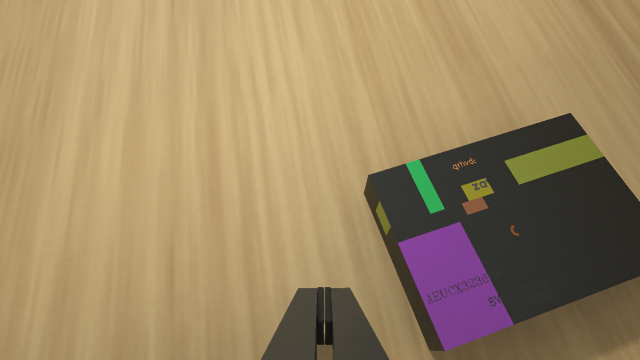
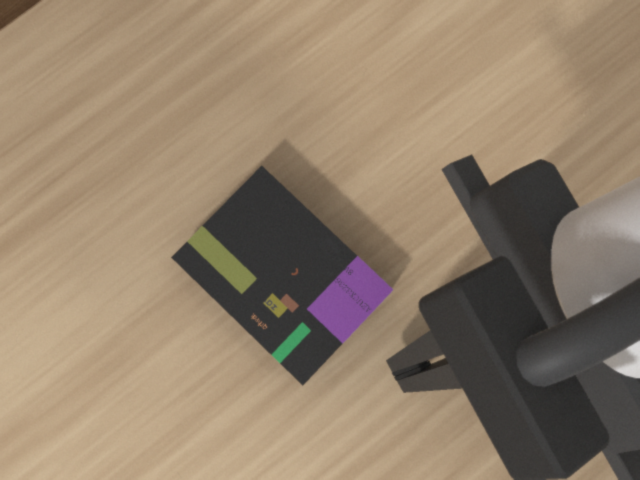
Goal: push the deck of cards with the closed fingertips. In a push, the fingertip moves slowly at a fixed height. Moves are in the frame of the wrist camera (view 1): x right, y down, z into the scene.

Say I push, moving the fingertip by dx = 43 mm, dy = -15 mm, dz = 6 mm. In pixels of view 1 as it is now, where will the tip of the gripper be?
(447, 248)

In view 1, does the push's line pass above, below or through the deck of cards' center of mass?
Through it

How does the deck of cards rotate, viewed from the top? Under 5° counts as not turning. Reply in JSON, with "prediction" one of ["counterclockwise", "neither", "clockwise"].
{"prediction": "neither"}

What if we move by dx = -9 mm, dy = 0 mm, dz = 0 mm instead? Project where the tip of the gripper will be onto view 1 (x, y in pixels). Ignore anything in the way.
(296, 297)
